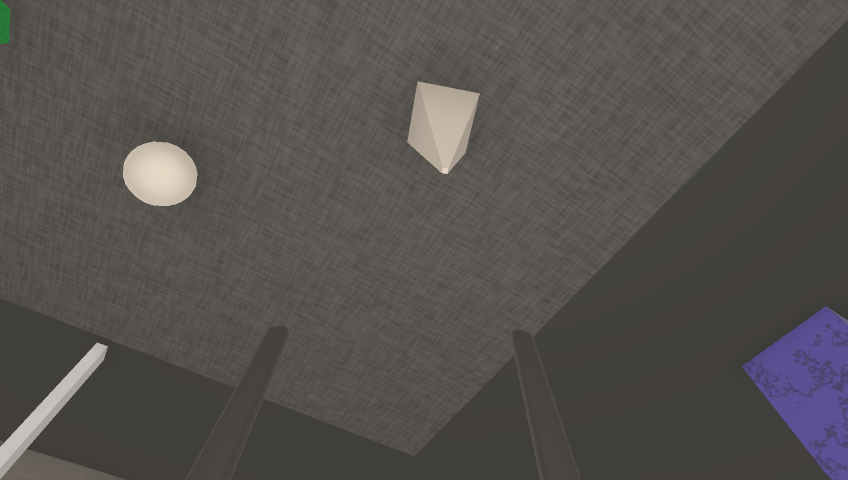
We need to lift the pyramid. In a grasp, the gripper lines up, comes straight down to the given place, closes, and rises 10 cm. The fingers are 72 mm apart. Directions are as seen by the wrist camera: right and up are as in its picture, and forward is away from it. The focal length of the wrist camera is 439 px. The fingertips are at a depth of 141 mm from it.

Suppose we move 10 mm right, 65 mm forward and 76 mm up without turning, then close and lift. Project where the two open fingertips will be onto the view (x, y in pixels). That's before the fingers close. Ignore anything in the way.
(351, 141) and (504, 142)

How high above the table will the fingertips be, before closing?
56 mm

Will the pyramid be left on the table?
No.

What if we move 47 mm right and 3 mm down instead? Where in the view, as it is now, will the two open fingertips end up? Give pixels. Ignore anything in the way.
(435, 339) and (659, 343)

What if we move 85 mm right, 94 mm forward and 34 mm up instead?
(499, 232) and (634, 234)
